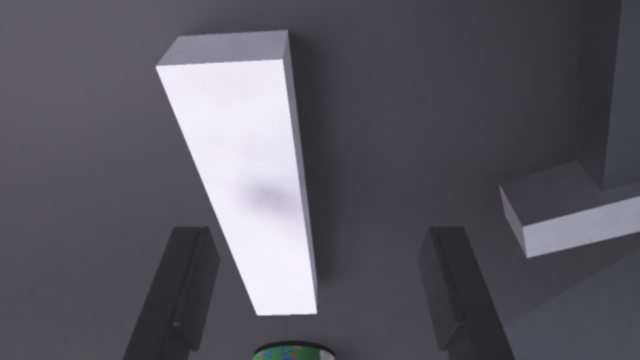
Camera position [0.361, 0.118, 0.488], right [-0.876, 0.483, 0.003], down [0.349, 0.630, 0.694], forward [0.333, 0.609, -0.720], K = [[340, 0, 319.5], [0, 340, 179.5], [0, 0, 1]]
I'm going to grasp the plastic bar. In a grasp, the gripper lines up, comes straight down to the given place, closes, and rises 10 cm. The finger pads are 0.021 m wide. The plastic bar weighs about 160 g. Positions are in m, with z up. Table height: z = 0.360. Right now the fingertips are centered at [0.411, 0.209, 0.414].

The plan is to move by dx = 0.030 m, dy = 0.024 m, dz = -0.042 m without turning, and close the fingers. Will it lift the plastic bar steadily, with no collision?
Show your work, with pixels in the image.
Open fingertips: [219, 217] and [363, 217]
Their height above the table: 0.012 m
Way in: clear.
The fingers overlap it by 0.012 m from their tips.
Width at the pads: 0.040 m
Once gripped, the pads press on it head-on.
Weight: about 160 g
Center of mass: [267, 215], 0.002 m horizontally from the middle of where it's gripped
The pads can hold that.
Answer: Yes.
